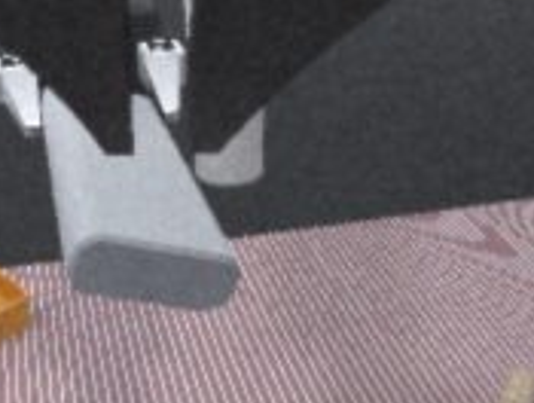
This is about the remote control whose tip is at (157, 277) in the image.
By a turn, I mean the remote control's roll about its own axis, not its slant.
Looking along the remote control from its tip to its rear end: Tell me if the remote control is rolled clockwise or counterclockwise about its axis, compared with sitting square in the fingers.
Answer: clockwise
